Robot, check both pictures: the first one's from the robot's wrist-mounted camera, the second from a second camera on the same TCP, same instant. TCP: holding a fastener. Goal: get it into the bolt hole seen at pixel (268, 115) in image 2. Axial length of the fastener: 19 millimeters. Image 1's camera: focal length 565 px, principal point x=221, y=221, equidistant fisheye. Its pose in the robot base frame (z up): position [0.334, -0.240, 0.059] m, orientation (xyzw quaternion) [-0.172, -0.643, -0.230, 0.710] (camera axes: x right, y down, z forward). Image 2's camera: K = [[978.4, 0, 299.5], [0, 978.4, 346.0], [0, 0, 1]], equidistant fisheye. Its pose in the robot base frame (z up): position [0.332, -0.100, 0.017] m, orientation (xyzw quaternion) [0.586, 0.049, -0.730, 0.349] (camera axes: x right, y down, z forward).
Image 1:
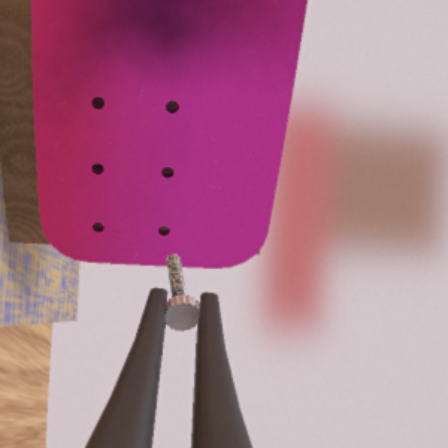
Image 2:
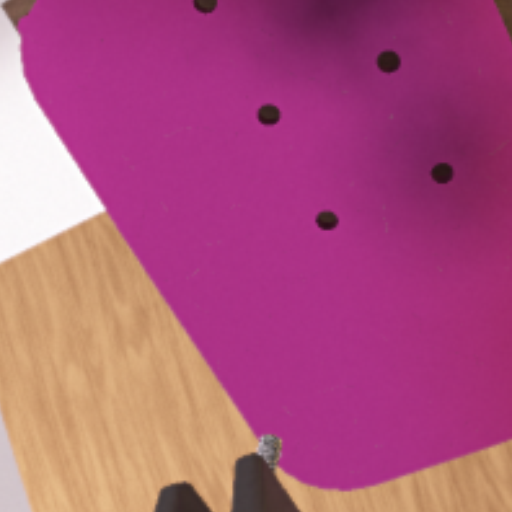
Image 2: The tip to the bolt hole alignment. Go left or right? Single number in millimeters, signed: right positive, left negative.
-10
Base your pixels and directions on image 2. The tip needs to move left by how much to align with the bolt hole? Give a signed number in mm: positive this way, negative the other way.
+10
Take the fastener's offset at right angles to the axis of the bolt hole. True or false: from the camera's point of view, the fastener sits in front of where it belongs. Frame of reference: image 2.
False
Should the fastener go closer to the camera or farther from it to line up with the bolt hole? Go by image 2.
Closer
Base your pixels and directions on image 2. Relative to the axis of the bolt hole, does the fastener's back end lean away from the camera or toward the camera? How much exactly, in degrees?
Hard to tell from this view: probably between 5 degrees toward and 33 degrees away. I'd look again from closer, or from another side.
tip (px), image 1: x=173, y=259
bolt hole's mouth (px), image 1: x=167, y=172
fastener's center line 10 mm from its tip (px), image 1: x=178, y=288
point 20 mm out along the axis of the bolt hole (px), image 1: x=166, y=203
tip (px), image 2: x=271, y=442
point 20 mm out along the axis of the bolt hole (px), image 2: x=256, y=158
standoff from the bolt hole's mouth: 71 mm
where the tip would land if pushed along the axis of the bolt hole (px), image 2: x=306, y=195
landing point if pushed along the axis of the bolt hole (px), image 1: x=174, y=125
